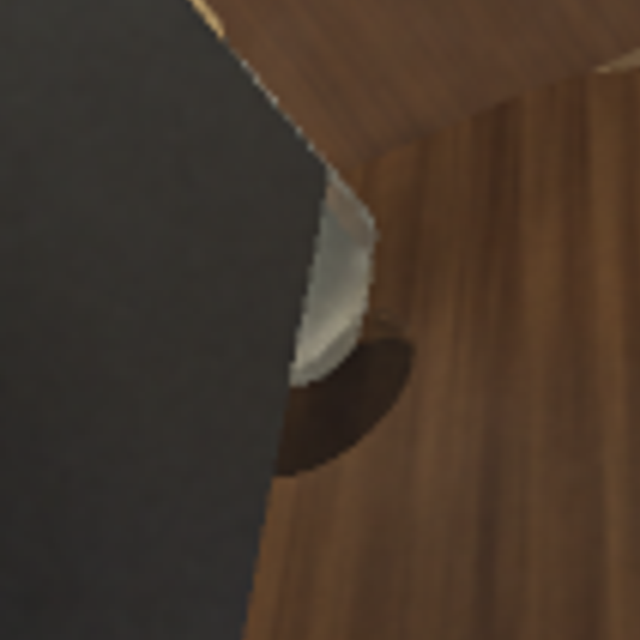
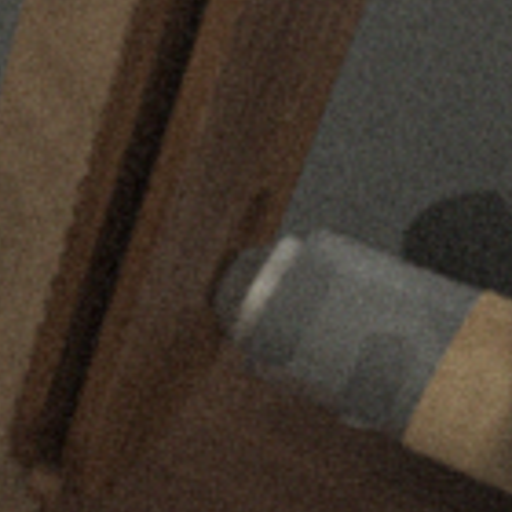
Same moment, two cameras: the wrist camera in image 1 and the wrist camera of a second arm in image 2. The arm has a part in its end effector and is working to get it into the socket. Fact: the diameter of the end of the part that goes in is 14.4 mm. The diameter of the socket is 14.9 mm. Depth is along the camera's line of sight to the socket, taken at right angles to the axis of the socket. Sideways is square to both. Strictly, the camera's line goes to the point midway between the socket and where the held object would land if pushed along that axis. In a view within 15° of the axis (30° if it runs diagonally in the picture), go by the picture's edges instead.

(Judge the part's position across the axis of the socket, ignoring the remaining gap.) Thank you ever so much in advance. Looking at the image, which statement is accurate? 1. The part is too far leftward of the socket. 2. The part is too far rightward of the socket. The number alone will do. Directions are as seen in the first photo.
2
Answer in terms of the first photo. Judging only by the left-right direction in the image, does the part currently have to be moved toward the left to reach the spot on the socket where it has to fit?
Yes
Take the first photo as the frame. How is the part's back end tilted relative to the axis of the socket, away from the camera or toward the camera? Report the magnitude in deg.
0°
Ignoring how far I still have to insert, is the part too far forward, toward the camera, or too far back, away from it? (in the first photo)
It's too far back.
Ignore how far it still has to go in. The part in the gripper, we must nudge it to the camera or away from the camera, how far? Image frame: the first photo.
To the camera, 4.4 mm.
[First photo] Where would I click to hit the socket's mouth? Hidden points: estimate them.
(317, 390)
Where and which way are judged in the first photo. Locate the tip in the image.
(316, 345)
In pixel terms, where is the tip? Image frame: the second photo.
(229, 280)
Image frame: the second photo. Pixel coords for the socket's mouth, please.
(238, 249)
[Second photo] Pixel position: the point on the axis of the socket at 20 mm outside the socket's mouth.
(412, 320)
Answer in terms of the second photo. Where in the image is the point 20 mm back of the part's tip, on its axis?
(400, 350)
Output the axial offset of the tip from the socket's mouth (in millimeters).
0.2
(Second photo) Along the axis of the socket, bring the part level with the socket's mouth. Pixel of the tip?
(228, 279)
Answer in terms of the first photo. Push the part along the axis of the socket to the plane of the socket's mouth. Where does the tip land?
(318, 347)
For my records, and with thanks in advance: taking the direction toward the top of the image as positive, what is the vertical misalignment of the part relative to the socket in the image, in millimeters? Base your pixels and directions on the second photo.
-3.7 mm
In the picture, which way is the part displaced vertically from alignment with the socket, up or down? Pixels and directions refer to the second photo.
Down
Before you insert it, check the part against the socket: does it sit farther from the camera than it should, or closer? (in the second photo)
Farther
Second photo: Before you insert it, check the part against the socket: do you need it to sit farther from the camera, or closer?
Closer
